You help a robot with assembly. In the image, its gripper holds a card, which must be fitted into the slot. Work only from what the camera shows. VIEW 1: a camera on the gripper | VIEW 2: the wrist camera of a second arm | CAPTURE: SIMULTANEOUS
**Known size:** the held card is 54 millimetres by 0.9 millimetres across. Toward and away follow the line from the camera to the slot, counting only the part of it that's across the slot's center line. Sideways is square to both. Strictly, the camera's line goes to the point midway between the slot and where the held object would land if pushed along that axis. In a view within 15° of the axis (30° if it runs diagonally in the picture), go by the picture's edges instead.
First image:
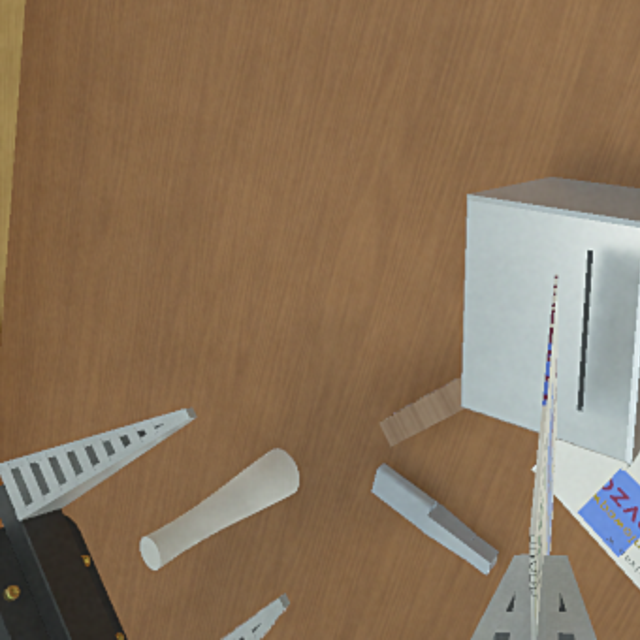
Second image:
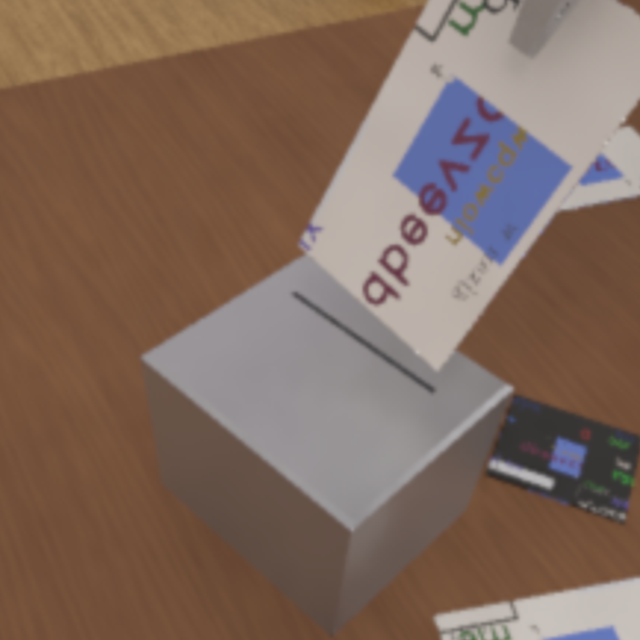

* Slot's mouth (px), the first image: [584, 332]
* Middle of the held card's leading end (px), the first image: [556, 354]
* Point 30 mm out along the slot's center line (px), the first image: [538, 369]
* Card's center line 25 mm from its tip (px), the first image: [552, 409]
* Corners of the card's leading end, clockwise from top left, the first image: [555, 277], [558, 277], [557, 423], [554, 423]
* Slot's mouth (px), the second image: [360, 340]
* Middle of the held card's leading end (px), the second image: [366, 306]
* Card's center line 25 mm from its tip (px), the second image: [416, 226]
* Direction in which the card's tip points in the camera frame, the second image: [-0.46, 0.66, 0.59]
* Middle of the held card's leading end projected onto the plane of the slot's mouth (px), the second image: [360, 347]
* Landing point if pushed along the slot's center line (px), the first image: [578, 336]

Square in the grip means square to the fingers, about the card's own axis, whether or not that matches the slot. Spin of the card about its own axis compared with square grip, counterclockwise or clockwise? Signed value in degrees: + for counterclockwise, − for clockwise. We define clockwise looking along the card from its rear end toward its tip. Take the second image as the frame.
0

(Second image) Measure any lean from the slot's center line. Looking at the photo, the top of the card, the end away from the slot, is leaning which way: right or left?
right

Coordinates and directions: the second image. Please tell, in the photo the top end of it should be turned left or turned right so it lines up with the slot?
left

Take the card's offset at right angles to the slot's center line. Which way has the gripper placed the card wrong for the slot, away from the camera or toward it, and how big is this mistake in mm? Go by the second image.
Toward the camera, 2.9 mm.

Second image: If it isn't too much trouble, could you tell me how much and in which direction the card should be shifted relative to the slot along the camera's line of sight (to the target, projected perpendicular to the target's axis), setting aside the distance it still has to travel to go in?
2.9 mm away from the camera

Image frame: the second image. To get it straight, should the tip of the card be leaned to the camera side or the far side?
Lean it 17° to the far side.

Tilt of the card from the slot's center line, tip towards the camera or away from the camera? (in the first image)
Away
